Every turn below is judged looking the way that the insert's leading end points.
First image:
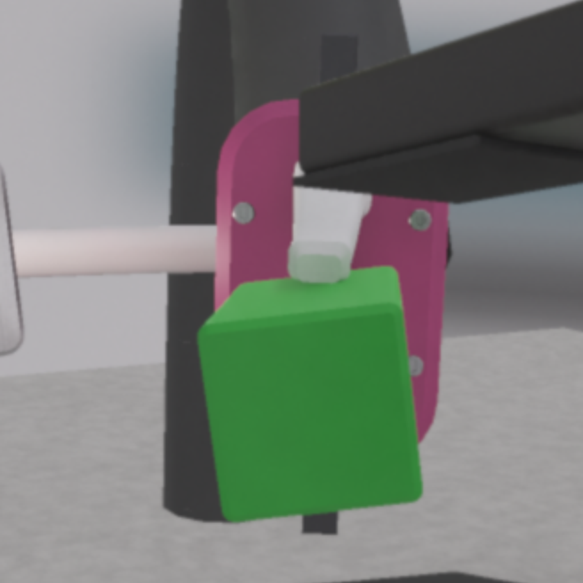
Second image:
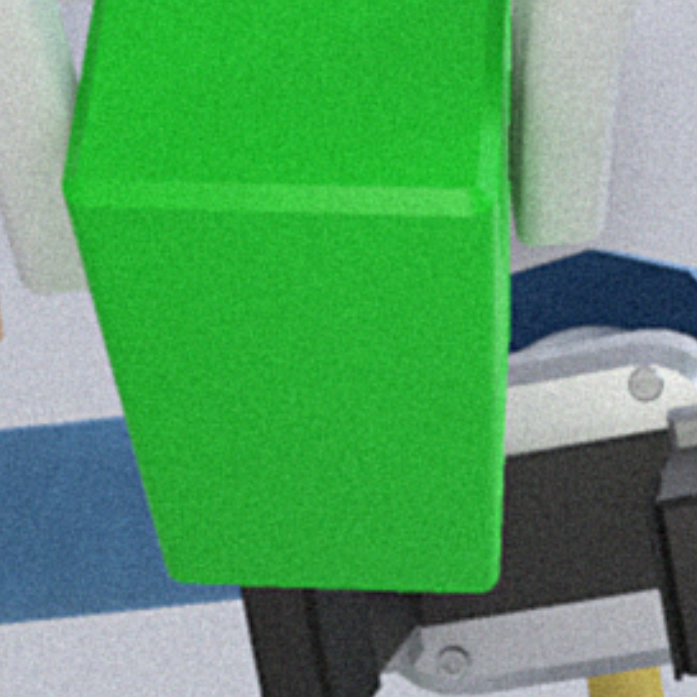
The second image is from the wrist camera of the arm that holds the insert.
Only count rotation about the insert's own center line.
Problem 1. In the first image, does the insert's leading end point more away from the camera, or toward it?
Toward
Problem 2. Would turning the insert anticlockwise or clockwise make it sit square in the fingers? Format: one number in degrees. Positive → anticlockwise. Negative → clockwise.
+9
